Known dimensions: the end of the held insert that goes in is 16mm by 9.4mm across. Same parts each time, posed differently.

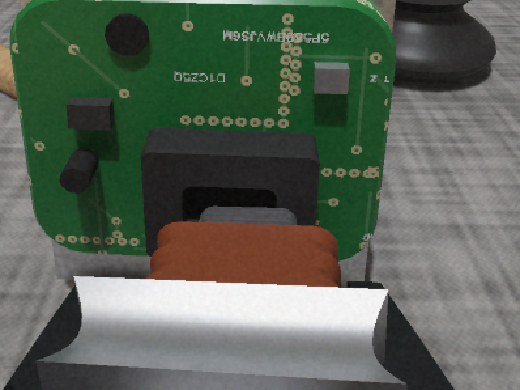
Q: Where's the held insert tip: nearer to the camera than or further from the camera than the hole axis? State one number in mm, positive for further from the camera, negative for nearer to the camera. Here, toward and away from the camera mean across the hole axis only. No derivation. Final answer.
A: 1.6
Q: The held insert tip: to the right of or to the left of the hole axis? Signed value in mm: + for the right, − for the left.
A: 3.6
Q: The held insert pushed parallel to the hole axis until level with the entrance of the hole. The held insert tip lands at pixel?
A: (249, 219)

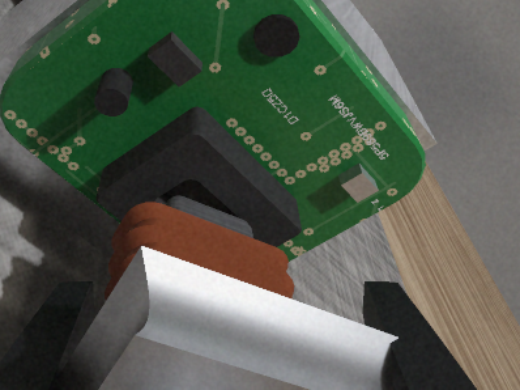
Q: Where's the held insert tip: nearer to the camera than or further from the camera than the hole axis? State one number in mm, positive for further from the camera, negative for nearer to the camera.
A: 0.0
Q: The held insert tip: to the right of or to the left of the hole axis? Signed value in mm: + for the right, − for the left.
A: 0.0
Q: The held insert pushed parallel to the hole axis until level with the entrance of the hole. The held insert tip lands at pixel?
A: (201, 216)

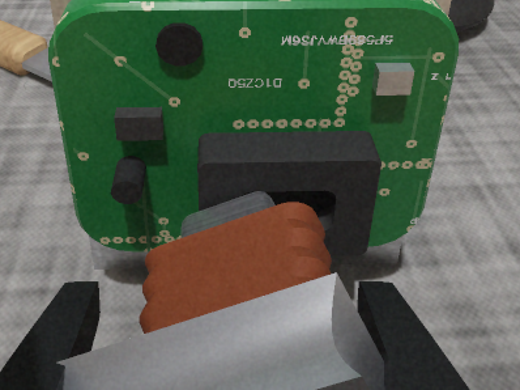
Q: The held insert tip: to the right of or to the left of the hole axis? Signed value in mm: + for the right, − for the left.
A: -9.3
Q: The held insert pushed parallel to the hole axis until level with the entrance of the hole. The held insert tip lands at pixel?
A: (232, 215)

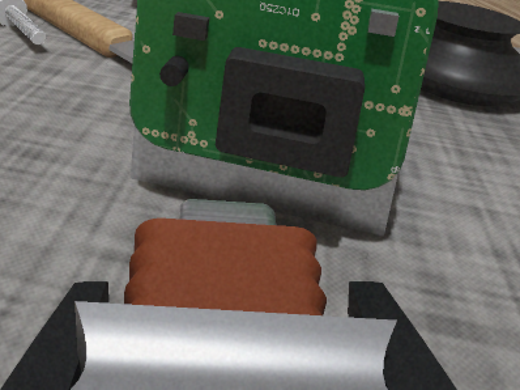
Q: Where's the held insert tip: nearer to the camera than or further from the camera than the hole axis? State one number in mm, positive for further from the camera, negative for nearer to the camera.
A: 5.8
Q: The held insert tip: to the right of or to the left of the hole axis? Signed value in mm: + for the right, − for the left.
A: -6.1
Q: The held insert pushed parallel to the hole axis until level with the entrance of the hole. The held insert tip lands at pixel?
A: (253, 133)

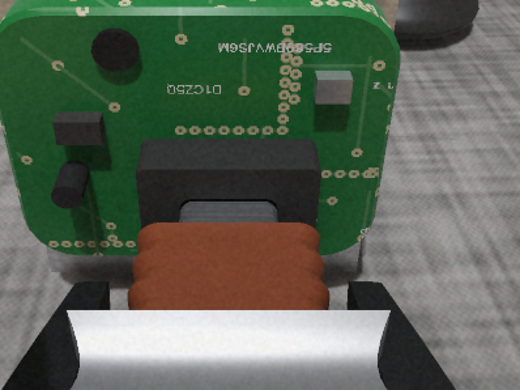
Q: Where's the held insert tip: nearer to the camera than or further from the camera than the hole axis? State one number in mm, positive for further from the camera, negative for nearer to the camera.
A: 0.0
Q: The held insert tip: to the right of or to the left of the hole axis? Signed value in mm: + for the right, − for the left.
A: 0.0
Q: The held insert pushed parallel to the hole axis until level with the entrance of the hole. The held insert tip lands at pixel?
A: (228, 219)

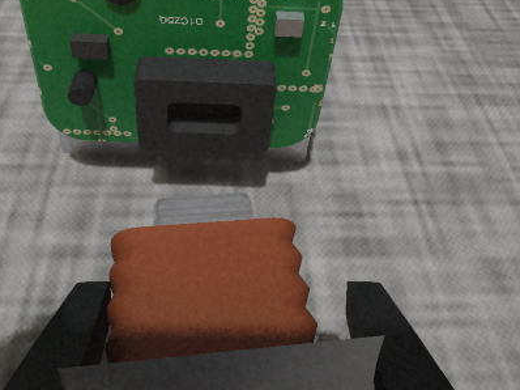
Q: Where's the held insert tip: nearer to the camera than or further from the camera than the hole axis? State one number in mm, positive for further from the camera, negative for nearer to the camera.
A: -11.2
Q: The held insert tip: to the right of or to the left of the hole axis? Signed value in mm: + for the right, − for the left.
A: 0.5
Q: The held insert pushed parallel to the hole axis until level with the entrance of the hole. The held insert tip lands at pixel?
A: (208, 82)

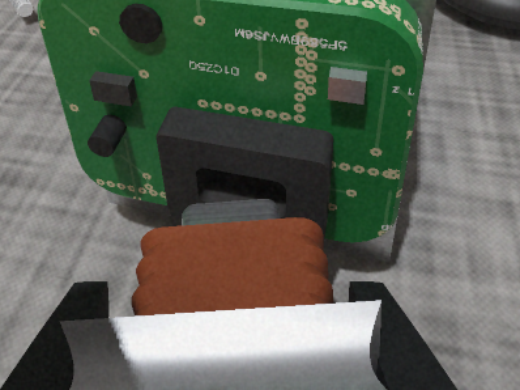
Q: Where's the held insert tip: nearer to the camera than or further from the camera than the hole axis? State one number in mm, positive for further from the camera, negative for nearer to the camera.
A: 0.0
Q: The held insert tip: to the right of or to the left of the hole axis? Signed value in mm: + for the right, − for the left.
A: -0.1
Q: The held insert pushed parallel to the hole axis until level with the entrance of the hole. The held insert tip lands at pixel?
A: (240, 193)

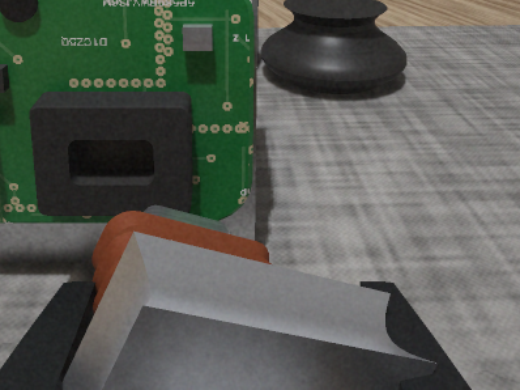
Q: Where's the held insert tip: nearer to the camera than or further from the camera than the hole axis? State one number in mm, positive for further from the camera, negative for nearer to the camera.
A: 2.0
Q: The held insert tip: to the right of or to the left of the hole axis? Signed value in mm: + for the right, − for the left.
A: 15.0
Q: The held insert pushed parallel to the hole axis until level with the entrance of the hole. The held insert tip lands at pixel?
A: (185, 190)
